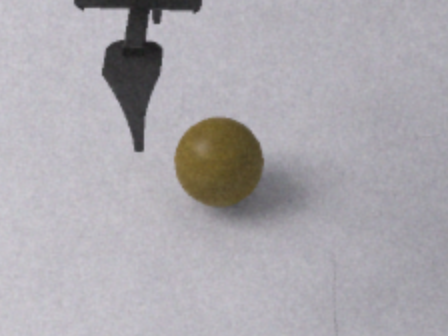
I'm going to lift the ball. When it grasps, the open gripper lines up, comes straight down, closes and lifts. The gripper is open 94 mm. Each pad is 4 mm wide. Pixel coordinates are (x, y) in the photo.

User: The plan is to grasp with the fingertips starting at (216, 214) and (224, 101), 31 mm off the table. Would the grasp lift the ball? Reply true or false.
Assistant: true
